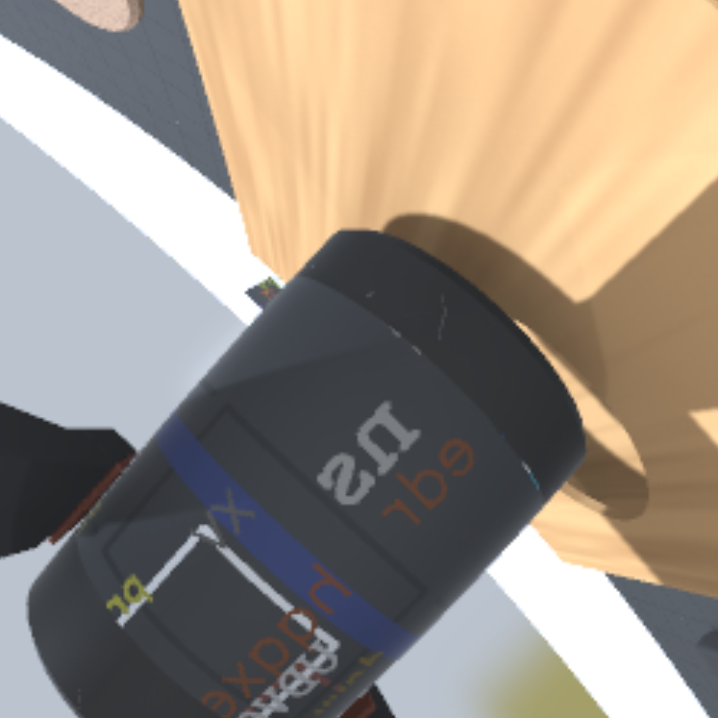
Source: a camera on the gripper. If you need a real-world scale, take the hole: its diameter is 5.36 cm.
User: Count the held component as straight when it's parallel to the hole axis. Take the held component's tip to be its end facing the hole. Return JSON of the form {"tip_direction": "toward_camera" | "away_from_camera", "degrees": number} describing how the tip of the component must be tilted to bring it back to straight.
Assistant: {"tip_direction": "away_from_camera", "degrees": 4.9}

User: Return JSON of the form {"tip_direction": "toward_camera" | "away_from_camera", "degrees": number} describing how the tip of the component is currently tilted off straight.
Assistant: {"tip_direction": "toward_camera", "degrees": 4.9}

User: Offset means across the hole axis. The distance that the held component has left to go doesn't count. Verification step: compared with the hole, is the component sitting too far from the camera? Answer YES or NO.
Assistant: NO

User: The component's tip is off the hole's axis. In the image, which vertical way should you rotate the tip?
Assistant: Down

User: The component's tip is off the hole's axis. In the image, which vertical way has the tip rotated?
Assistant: Up

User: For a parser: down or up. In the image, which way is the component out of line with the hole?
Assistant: up

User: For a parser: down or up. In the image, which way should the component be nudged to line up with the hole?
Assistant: down
